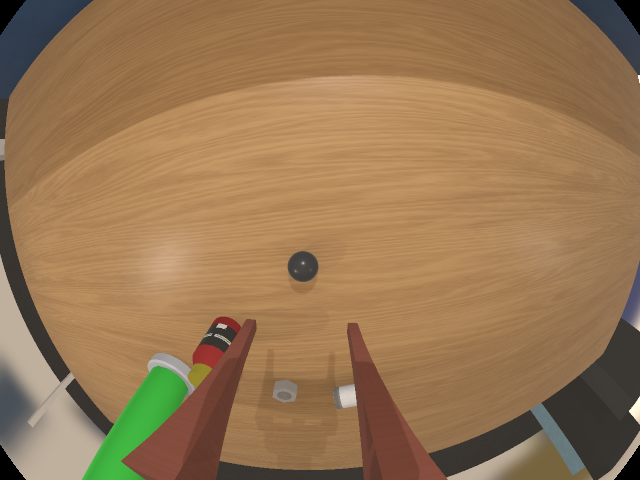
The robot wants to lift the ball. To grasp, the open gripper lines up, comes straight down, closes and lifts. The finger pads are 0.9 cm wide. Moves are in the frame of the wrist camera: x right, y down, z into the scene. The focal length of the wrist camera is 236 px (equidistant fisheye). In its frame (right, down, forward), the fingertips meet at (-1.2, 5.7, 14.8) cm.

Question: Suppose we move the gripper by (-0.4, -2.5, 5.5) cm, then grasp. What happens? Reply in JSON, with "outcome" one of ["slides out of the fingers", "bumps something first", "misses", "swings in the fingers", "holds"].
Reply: {"outcome": "misses"}

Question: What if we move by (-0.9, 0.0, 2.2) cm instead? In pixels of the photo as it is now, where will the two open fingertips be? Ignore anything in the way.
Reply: (252, 313) and (332, 316)

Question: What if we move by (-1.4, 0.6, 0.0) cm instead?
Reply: (237, 330) and (325, 336)
